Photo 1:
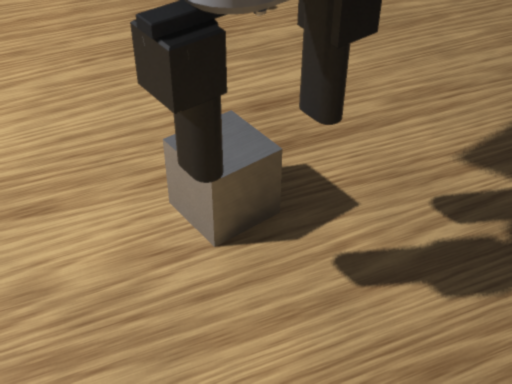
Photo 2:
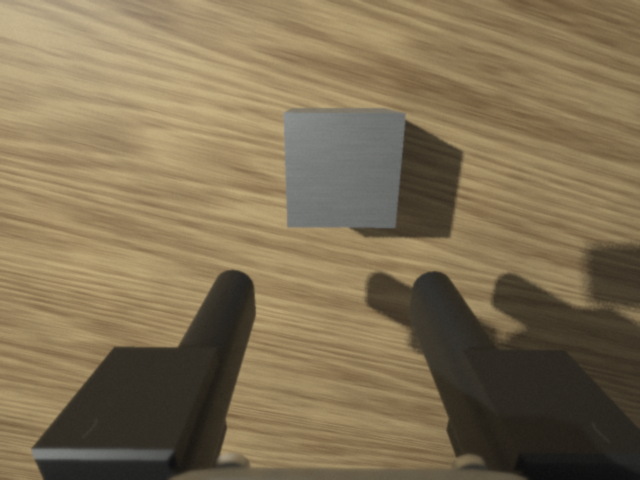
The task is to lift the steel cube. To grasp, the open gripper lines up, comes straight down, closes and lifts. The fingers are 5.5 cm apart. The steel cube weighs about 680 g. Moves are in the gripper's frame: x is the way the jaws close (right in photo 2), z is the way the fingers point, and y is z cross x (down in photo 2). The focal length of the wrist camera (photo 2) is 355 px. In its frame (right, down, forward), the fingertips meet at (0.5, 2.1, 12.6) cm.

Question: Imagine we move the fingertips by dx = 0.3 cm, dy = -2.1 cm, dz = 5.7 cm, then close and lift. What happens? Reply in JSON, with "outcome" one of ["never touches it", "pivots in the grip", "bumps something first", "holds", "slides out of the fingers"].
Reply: {"outcome": "holds"}

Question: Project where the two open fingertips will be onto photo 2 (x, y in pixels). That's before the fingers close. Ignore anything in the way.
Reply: (278, 197) and (393, 198)
